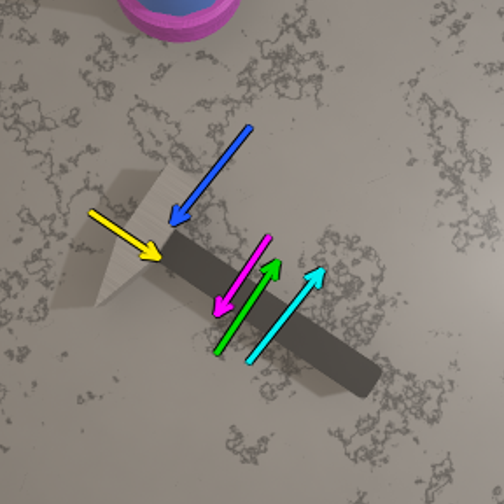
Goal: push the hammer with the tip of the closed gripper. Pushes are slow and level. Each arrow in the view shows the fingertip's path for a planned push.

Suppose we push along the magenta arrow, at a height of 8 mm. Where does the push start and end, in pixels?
From (268, 237) to (217, 314)

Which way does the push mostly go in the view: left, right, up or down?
down

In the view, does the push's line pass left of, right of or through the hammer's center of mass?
Right of it

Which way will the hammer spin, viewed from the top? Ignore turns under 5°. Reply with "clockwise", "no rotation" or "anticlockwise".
clockwise
